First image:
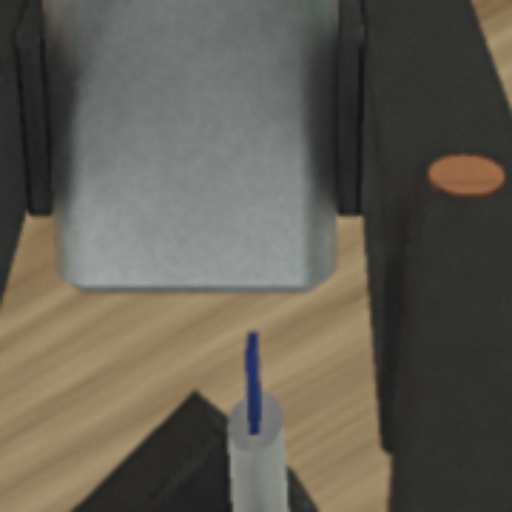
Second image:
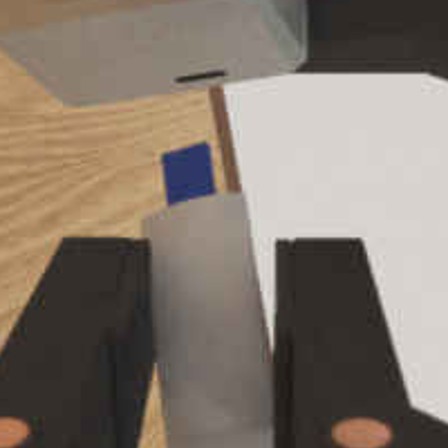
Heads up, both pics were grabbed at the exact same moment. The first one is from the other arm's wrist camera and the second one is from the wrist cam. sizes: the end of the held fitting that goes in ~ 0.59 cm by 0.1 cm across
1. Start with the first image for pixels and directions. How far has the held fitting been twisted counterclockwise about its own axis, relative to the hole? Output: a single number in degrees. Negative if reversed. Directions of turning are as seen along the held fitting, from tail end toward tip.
+1
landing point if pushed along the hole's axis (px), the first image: [250, 232]
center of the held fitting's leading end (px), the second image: [185, 149]
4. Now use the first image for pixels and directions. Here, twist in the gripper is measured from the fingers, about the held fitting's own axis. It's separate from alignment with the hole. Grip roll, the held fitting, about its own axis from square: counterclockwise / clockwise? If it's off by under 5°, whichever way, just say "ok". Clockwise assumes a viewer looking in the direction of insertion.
counterclockwise
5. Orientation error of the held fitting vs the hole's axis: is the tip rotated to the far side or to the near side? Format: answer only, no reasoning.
far side
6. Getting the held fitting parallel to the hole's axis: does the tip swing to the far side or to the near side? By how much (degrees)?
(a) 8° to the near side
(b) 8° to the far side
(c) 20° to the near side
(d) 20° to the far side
a
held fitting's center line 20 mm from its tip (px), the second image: [205, 310]
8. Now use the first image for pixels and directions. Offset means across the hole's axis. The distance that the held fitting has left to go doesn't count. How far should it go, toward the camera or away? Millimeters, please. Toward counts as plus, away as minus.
+0.6 mm
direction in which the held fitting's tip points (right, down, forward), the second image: [-0.14, -0.95, 0.28]
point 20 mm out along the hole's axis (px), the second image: [197, 230]
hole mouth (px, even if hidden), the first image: [282, 235]
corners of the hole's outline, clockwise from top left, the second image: [174, 78], [223, 69], [227, 75], [179, 83]
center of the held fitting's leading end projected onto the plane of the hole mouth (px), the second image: [187, 66]
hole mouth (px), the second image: [201, 76]
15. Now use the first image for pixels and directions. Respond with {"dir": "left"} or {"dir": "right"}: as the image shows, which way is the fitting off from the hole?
{"dir": "left"}
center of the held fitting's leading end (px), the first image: [251, 342]
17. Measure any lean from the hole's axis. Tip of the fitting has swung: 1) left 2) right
1
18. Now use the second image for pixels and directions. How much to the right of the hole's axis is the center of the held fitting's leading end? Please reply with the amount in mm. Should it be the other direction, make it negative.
-1.7
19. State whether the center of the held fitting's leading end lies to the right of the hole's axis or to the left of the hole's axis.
left
